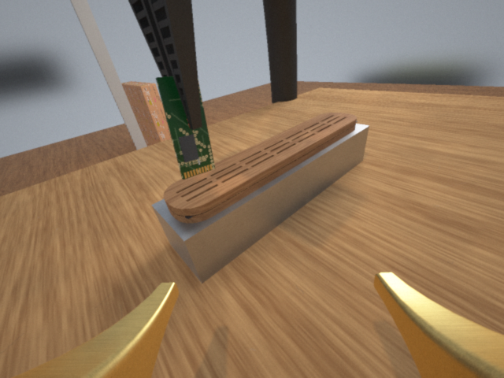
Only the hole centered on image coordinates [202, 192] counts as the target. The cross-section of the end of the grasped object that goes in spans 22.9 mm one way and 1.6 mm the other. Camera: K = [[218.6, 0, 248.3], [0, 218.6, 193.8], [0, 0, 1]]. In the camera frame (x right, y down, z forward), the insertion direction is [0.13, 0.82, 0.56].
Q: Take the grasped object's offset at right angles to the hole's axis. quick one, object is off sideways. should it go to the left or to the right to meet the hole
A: to the left
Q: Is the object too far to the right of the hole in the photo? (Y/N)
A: Y
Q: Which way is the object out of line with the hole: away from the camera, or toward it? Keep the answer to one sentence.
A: It is out of line away from the camera.
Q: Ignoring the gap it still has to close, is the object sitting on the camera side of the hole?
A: No
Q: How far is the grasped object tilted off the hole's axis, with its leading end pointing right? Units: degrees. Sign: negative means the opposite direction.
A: -3
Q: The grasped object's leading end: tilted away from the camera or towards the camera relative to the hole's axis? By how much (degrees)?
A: Towards, 9°
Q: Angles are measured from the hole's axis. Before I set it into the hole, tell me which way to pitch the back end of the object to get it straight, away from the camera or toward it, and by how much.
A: Toward the camera by 9°
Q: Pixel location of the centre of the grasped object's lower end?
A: [199, 173]
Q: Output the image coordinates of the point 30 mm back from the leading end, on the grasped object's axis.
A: [188, 125]
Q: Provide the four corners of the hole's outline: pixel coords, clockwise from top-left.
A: [185, 200], [216, 184], [218, 185], [187, 201]
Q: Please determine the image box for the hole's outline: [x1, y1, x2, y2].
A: [185, 184, 218, 201]
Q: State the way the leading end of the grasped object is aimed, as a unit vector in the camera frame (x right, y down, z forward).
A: [0.12, 0.90, 0.42]
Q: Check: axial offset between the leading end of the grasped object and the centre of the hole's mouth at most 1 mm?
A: No
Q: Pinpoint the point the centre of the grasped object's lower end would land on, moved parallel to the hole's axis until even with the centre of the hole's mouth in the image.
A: [203, 188]
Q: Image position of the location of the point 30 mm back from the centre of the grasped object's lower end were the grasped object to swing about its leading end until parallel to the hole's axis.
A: [185, 127]
